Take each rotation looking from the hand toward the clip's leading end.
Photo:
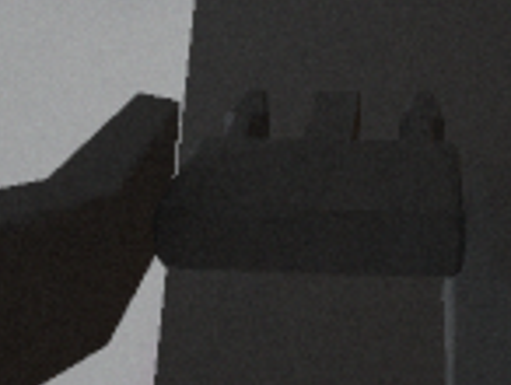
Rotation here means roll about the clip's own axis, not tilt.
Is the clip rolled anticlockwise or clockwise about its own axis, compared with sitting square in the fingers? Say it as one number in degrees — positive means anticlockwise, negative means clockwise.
11
